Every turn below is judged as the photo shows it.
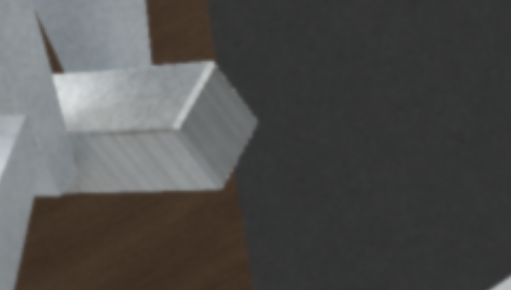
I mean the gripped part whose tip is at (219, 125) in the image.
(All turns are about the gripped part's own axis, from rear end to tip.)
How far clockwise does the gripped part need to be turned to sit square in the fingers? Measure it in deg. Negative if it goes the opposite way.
21
